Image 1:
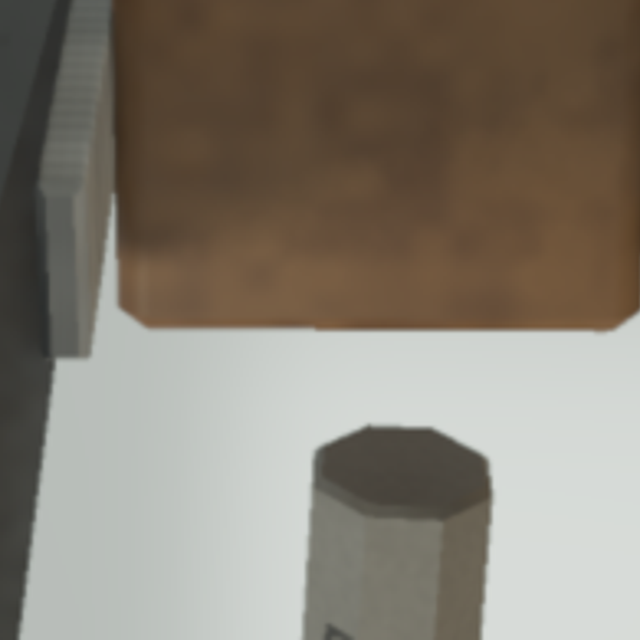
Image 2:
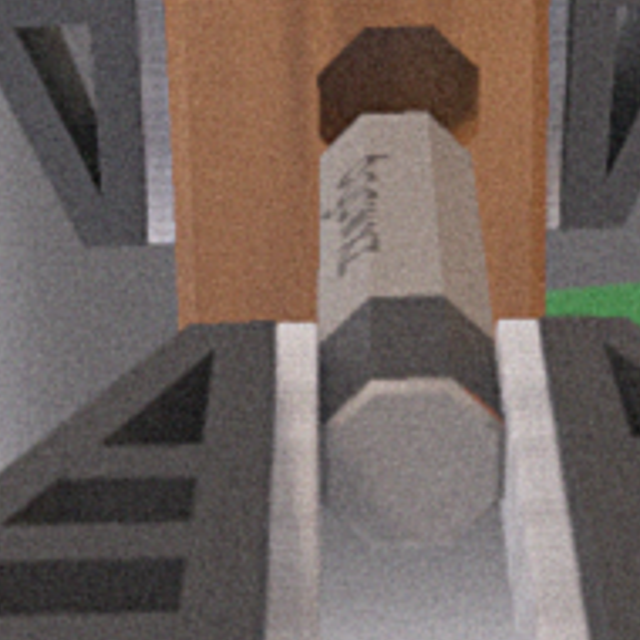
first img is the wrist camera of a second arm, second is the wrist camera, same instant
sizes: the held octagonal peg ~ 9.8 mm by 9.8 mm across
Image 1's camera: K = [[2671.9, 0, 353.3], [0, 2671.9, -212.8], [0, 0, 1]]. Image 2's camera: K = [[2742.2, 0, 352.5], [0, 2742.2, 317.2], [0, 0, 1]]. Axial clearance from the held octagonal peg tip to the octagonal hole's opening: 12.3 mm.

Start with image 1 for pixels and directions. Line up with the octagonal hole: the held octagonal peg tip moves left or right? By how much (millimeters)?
1.2 mm right

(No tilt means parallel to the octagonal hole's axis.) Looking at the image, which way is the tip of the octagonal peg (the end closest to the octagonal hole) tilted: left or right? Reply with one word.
right

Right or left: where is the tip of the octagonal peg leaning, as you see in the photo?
right

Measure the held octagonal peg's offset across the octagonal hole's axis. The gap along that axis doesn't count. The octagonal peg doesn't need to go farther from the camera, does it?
No, it doesn't.

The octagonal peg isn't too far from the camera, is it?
Yes, it is.
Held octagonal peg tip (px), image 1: (402, 464)
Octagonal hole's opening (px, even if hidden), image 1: (428, 263)
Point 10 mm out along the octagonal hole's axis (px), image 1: (424, 433)
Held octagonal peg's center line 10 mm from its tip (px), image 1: (391, 627)
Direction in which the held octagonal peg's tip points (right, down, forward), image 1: [0.06, -0.97, -0.25]
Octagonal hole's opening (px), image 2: (399, 103)
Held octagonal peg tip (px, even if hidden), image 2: (395, 181)
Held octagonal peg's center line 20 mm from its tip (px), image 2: (403, 307)
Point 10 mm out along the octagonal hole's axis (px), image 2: (410, 155)
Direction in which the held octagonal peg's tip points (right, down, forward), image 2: [-0.01, -0.42, 0.91]
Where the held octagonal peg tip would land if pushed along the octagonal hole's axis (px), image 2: (383, 115)
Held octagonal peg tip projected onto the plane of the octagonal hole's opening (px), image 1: (406, 256)
